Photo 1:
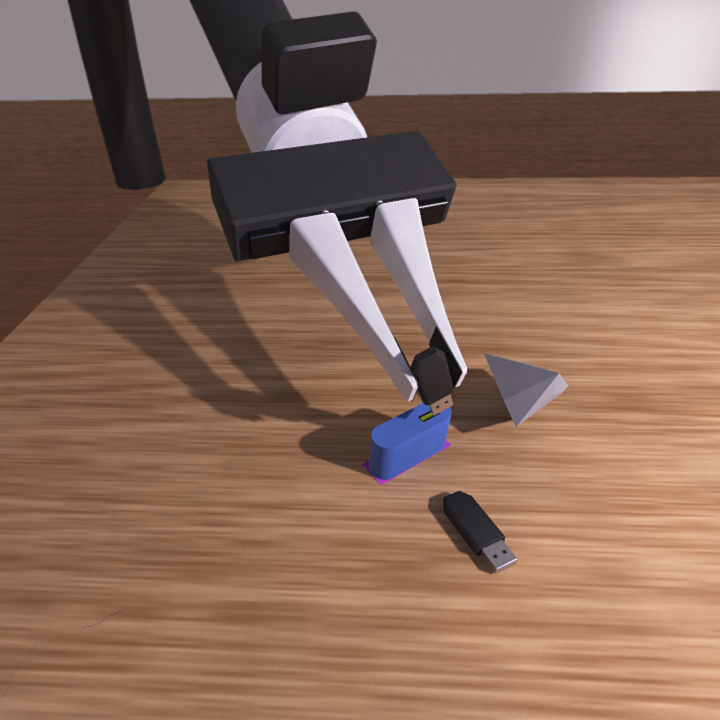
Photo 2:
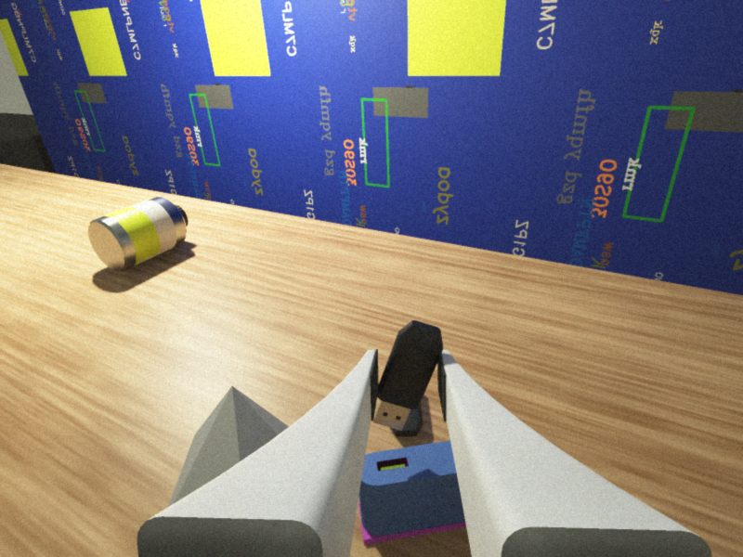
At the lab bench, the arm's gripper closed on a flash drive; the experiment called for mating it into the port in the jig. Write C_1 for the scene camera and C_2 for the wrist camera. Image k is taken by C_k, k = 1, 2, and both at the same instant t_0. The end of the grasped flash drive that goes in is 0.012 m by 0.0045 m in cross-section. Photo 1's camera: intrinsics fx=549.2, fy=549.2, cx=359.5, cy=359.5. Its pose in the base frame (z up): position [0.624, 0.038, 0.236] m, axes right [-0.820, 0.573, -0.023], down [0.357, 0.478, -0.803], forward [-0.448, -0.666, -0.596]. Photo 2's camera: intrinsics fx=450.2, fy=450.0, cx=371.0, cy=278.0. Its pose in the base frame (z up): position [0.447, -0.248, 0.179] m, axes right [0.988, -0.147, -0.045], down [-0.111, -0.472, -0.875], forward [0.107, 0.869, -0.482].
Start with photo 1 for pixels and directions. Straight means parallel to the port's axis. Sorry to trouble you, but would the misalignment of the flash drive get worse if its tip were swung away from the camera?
Yes

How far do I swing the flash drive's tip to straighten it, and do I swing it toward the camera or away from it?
14°, toward the camera

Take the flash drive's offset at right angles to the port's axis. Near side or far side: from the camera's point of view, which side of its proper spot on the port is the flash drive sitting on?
Near side

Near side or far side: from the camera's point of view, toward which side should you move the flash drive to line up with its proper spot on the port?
Far side

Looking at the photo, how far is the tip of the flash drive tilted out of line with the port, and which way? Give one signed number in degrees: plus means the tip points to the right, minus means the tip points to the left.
15°

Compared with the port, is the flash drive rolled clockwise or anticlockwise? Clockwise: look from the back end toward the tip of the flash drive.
Clockwise

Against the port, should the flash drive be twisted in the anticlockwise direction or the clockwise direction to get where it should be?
anticlockwise
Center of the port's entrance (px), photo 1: (428, 415)
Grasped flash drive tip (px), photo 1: (441, 407)
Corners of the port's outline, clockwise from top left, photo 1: (417, 417), (434, 408), (440, 413), (423, 422)
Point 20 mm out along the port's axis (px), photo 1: (433, 389)
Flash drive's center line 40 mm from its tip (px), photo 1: (427, 362)
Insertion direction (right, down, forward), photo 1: [-0.03, 0.75, 0.66]
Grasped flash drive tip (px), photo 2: (387, 423)
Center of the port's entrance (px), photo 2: (392, 464)
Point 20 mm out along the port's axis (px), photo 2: (390, 424)
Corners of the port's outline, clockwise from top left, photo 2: (376, 461), (406, 457), (409, 466), (378, 471)
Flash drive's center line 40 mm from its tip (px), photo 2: (420, 340)
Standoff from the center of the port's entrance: 13 mm
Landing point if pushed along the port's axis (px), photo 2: (389, 449)
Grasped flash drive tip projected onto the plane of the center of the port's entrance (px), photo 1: (438, 424)
